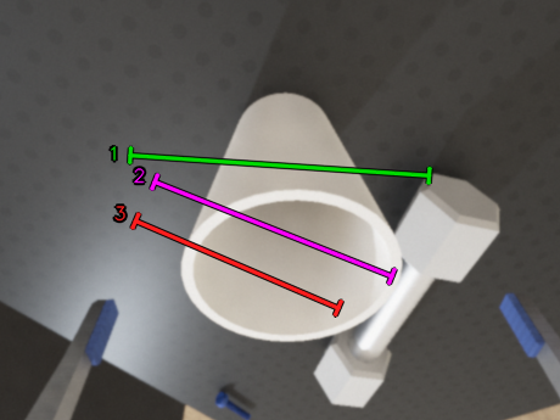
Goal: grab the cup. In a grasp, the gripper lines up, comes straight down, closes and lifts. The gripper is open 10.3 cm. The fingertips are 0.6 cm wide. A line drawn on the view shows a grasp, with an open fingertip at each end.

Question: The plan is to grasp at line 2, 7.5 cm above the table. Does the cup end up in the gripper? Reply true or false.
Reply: true
